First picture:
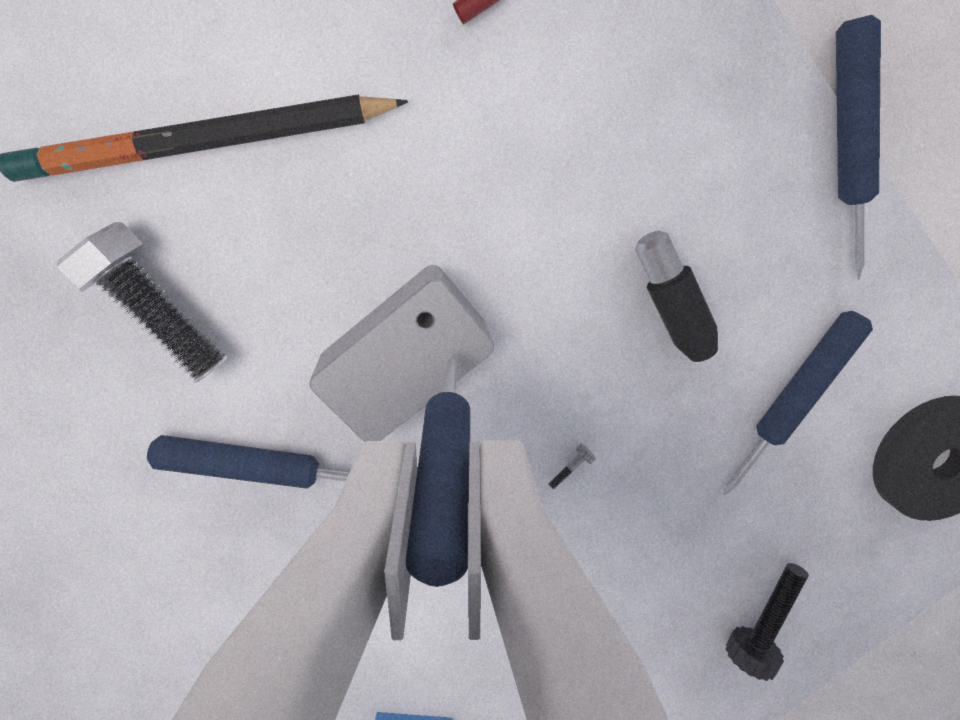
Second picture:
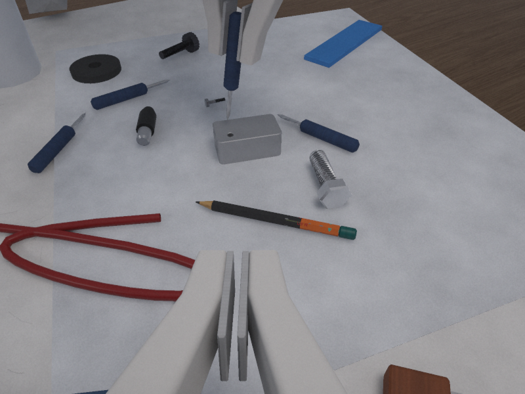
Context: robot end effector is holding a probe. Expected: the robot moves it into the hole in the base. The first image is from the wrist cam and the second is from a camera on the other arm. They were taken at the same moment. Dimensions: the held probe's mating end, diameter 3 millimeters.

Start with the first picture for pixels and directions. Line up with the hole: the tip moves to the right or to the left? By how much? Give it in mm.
Left, 5.6 mm
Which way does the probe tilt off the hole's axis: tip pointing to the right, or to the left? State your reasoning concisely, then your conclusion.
Tip at [451, 357]
50 mm back along its center line: [443, 479]
If it were straight, that would be at [468, 446]
The difference has a component of 29.9 px to the left
At about 5.25 px/mm, that's 29.9 / 5.25 = 5.7 mm
Its tail end leans asin(5.7 / 50) = 7° that way, so its tip points to the right
Final answer: Right
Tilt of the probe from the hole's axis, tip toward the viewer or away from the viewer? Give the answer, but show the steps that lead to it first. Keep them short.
If it were straight, the probe would be seen about 20° from end-on
It's seen about 28° from end-on
Its tail end leans 28 - 20 = 8° away from the viewer, so its tip points toward the viewer
Final answer: Toward
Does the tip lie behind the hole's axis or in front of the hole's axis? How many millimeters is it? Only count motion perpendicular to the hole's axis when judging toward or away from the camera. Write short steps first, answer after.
The first picture: tip at [451, 357], hole at [425, 320]
The second picture: tip at [227, 120], hole at [230, 134]
Let g be the gap along the axis, d the offset away from the first picture's camera, and s the offset to the right in the first picture
s ≈ 5.6 mm
In the first picture it looks 10.1 mm out along the axis: 0.28 g + 0.96 d - 0.06 s = 10.1
In the second picture it looks 10.4 mm out along the axis: 0.81 g + 0.53 d + 0.24 s = 10.4
Solving: g = 5.0 mm, d = 9.4 mm
Final answer: Behind, 9.4 mm
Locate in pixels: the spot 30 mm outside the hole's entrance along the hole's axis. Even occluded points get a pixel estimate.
[428, 359]
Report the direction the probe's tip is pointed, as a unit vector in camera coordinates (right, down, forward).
[-0.01, -0.48, 0.88]
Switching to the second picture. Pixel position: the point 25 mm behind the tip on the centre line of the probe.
[230, 87]
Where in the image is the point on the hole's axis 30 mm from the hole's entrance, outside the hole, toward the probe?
[227, 97]
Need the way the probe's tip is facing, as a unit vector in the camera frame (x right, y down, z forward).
[-0.14, 0.76, 0.63]
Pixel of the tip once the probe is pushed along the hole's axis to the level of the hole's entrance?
[227, 125]
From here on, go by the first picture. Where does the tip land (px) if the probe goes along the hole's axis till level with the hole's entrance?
[450, 350]
